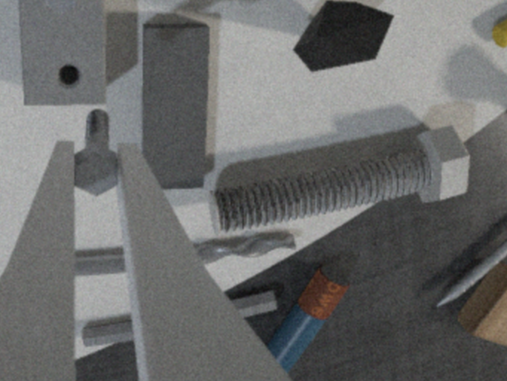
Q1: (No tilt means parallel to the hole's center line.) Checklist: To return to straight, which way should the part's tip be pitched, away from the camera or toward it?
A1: The tip should be pitched 3° away from the camera.
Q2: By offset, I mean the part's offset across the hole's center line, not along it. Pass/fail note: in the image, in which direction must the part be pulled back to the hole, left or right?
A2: Left
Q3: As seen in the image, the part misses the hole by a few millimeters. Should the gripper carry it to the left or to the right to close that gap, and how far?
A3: To the left, 9.4 mm
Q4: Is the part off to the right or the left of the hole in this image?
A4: The right
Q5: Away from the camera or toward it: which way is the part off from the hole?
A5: away
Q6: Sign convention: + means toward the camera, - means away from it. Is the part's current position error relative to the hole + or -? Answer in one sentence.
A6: The error is -.
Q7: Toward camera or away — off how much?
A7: 3.8 mm away from the camera.
